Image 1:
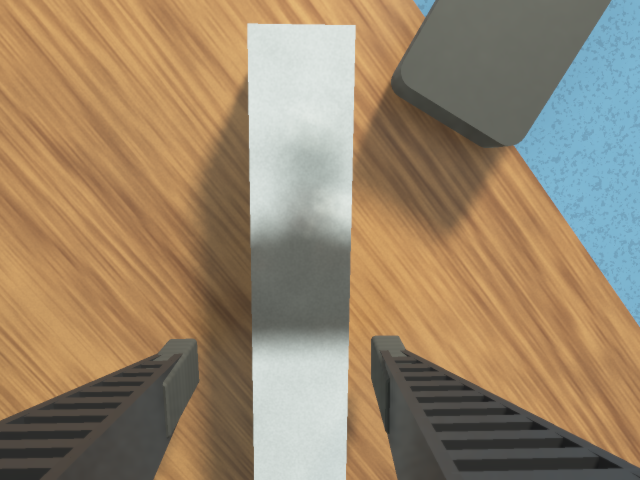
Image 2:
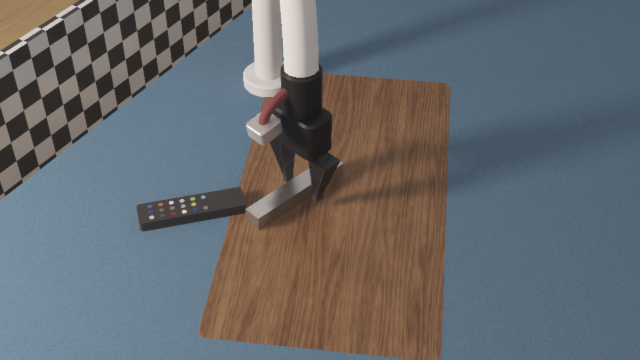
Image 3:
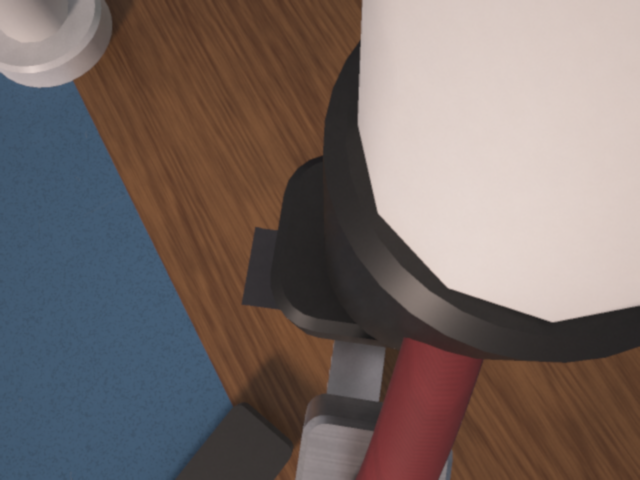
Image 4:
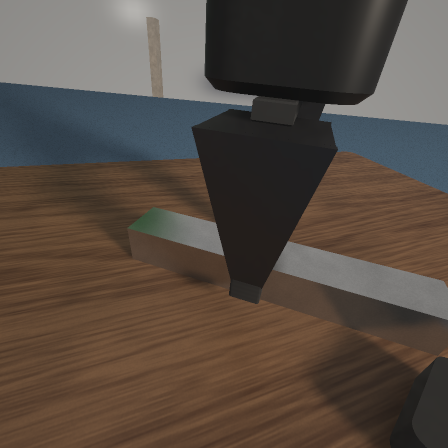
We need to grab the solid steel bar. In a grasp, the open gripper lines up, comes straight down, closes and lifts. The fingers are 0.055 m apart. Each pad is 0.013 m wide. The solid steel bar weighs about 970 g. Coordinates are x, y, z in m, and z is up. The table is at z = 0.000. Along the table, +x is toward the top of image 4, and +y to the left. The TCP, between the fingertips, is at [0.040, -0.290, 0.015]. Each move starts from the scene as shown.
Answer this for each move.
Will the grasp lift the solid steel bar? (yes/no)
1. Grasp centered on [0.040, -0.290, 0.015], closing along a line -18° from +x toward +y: yes
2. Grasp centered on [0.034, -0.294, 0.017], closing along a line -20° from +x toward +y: yes
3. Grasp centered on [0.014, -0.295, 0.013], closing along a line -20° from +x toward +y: no
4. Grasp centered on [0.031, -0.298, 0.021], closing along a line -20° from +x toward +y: yes
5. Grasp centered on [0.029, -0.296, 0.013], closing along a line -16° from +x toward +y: yes
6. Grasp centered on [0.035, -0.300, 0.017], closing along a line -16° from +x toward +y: yes
